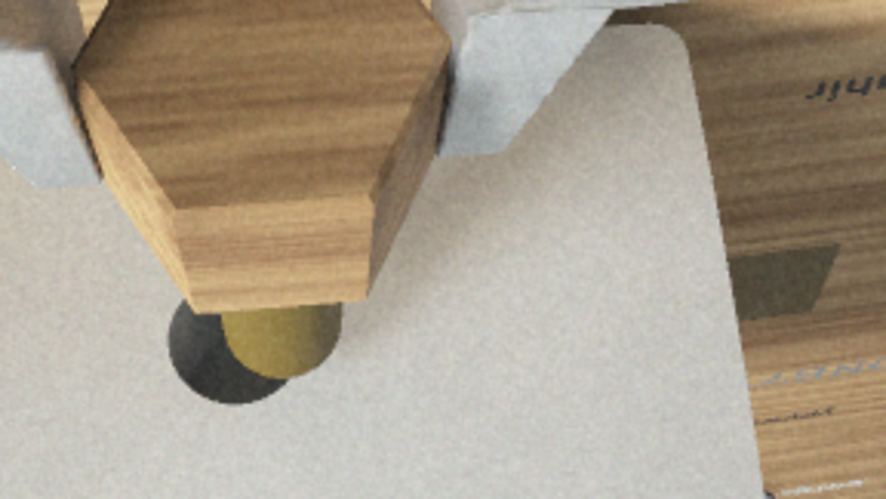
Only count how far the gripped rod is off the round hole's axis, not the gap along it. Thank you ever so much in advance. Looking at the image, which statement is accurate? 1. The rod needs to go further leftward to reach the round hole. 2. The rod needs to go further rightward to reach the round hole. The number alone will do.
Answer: 1
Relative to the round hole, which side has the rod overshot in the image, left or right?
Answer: Right
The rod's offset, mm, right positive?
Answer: 4 mm
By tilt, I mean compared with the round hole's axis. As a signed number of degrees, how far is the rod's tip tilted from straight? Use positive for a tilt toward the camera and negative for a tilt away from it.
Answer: -2.9°
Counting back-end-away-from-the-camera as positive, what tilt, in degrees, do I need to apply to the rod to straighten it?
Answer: 2.9 degrees
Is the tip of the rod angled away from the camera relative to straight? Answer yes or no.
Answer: yes
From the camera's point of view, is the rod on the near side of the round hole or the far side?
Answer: The near side.
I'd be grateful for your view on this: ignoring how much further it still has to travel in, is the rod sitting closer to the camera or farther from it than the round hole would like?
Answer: closer
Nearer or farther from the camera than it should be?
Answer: nearer
